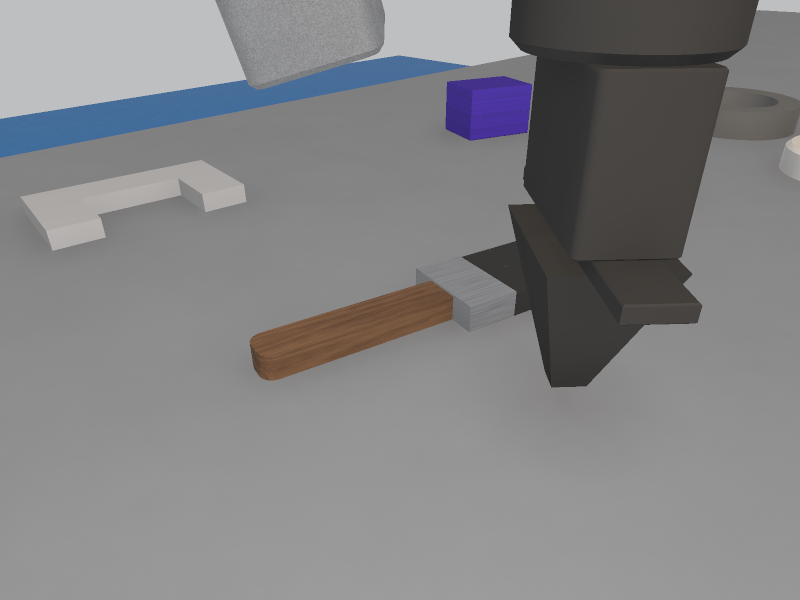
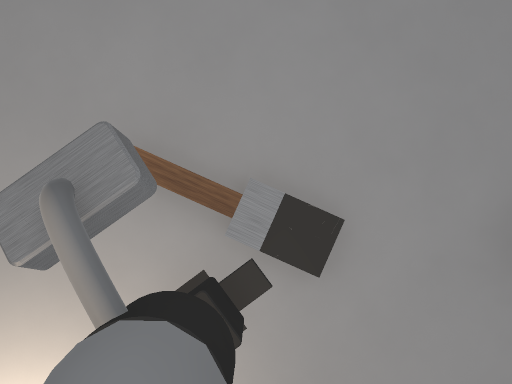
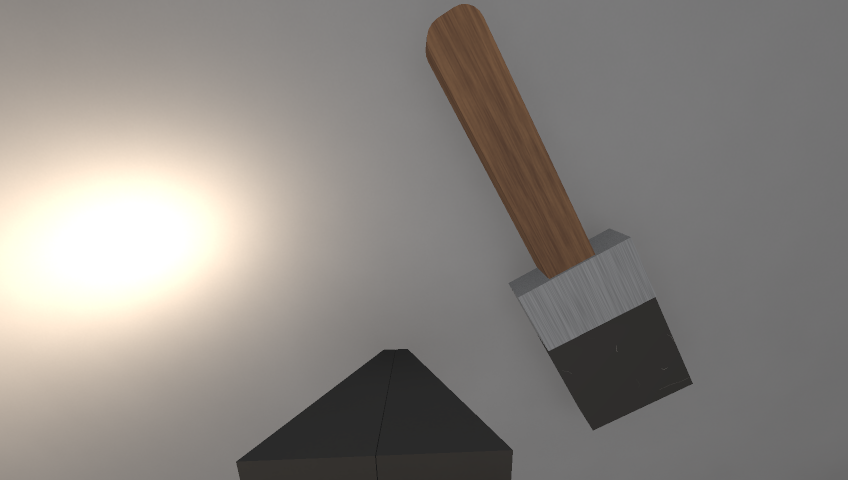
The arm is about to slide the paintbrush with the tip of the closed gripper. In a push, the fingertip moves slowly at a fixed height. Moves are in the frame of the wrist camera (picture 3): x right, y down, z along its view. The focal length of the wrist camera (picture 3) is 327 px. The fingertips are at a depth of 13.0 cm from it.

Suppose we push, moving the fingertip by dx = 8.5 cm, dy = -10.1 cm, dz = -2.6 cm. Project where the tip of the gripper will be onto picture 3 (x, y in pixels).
[655, 76]

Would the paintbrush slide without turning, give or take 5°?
No
